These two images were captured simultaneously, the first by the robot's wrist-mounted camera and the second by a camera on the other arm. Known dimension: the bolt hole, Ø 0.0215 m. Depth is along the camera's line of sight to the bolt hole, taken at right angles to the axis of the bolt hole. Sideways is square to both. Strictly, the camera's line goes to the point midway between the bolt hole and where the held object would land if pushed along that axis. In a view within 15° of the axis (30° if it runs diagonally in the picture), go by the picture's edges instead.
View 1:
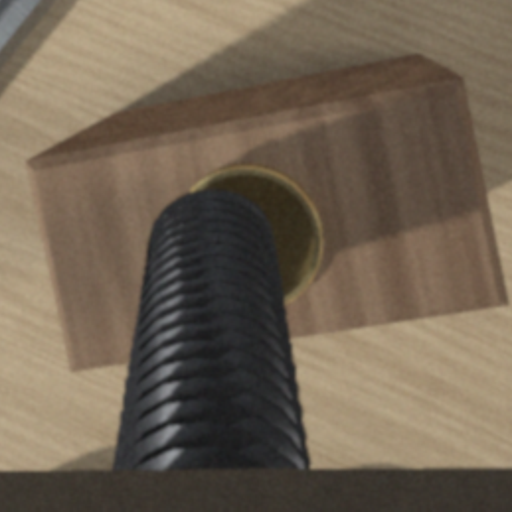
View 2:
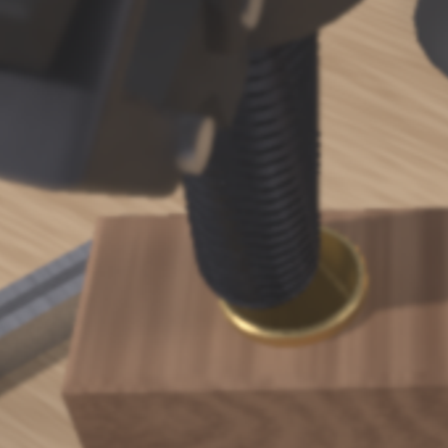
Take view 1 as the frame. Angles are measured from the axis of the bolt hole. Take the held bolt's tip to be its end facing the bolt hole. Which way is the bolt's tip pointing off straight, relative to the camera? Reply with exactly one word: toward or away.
toward
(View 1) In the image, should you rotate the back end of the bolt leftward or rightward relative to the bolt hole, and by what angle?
Leftward, 11.3°
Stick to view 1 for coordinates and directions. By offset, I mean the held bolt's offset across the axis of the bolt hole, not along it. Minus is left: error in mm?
-5.0 mm
